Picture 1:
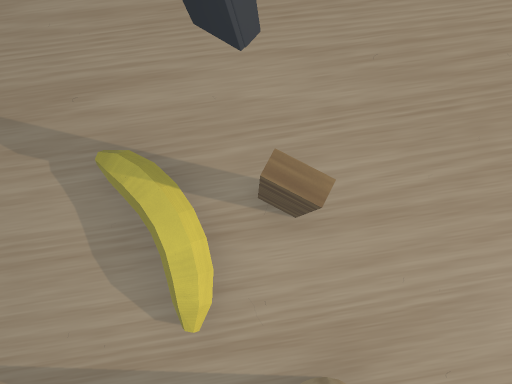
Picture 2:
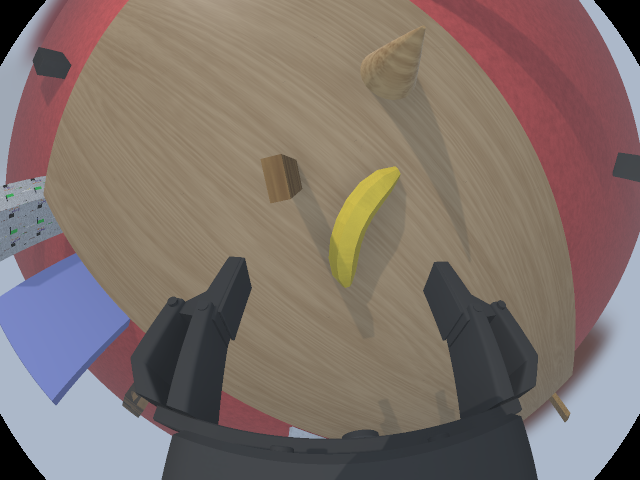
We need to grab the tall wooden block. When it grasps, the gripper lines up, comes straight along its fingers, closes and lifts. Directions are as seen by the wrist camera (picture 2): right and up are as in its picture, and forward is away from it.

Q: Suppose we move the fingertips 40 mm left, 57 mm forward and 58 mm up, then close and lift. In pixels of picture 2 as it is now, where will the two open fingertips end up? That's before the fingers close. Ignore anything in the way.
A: [225, 189] and [343, 189]

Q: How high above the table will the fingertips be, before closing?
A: 65 mm

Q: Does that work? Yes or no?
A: Yes

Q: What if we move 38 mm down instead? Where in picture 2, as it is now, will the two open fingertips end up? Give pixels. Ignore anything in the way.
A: [253, 341] and [421, 341]

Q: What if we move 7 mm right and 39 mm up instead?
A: [261, 197] and [438, 204]

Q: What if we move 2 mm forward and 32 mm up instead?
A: [249, 211] and [427, 217]

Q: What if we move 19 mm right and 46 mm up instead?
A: [285, 182] and [455, 193]
